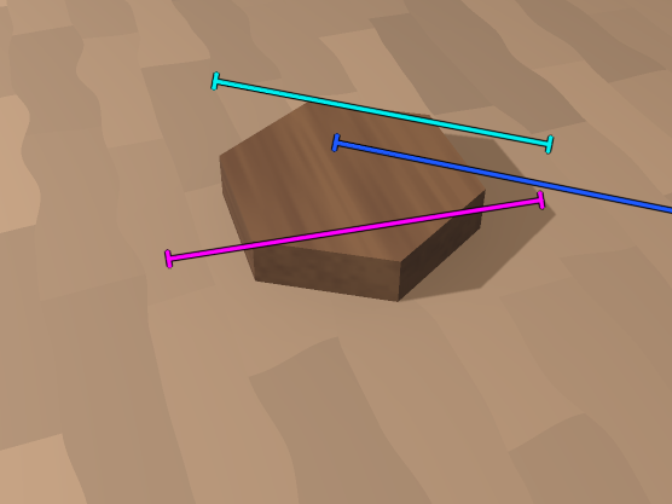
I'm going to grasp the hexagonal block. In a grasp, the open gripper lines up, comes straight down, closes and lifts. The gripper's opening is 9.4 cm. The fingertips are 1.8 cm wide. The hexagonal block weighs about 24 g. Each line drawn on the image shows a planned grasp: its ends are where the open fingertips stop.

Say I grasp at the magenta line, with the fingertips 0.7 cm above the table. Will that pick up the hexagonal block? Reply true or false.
true
